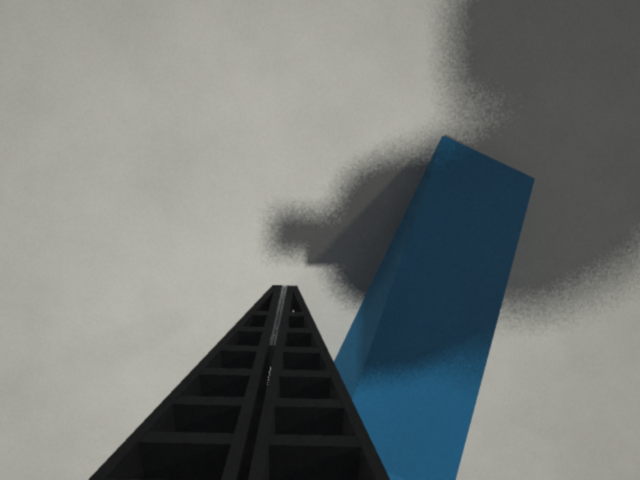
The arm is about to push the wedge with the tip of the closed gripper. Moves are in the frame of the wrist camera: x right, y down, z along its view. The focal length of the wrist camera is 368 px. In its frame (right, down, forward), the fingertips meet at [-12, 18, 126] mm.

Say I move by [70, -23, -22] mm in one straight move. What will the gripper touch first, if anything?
Nothing

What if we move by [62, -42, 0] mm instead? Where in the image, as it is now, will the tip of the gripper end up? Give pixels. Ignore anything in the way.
[466, 170]

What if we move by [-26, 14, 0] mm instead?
[207, 334]
